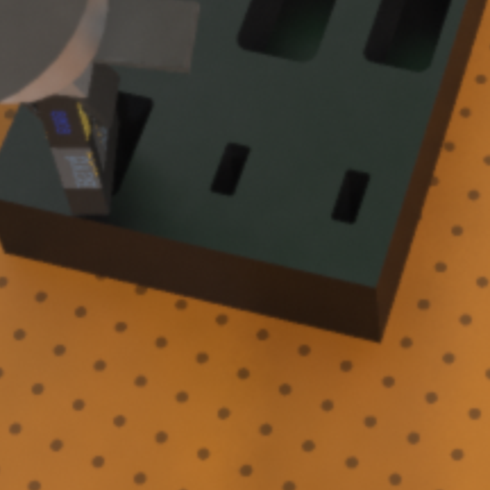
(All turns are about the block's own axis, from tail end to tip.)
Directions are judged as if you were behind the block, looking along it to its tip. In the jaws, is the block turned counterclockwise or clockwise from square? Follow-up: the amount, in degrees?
counterclockwise, 7.9°

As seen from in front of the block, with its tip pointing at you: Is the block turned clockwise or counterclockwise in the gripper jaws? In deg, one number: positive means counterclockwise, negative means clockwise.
-7.9

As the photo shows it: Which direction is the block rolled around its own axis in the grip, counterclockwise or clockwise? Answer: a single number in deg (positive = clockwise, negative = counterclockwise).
-7.9
